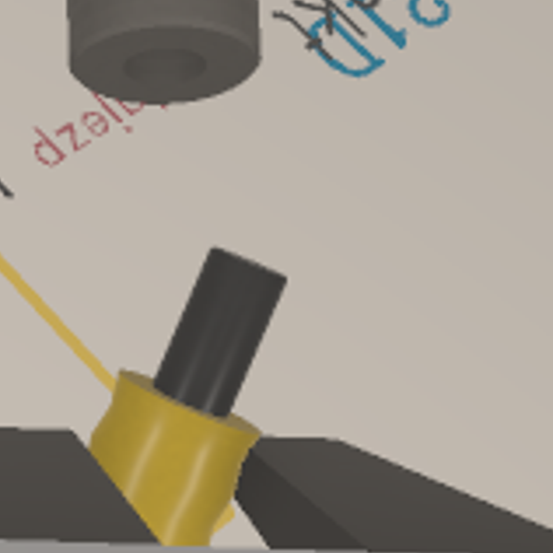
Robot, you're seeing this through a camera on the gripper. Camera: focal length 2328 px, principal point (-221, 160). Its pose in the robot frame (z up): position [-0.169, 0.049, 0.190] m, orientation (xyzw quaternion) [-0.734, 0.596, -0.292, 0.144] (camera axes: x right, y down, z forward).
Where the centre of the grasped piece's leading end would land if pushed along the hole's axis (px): (239, 77)
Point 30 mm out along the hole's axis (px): (181, 482)
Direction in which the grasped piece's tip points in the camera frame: [0.38, -0.92, -0.09]
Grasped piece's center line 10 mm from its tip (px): (192, 395)
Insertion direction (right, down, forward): [0.03, -0.92, 0.40]

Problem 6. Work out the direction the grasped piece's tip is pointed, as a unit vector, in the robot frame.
[0.72, -0.12, 0.68]
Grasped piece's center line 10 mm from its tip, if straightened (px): (257, 402)

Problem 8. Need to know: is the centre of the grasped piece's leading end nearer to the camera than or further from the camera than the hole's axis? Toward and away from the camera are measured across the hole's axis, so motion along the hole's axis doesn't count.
Further

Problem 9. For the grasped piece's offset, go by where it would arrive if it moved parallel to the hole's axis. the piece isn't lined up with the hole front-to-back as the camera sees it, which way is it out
back, away from the camera

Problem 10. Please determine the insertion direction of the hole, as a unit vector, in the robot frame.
[0.97, 0.15, 0.21]
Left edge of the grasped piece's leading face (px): (211, 245)

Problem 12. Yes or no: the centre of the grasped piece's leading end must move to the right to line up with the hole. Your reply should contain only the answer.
No

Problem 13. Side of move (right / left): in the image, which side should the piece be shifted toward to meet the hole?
Left
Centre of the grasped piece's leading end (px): (249, 261)
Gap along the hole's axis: 13.9 mm
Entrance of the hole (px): (164, 66)
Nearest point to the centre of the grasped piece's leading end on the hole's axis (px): (172, 251)

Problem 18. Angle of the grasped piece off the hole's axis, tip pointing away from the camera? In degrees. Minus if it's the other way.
-24.7

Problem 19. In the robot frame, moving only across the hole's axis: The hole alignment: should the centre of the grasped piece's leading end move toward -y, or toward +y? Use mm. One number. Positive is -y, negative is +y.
-5.6
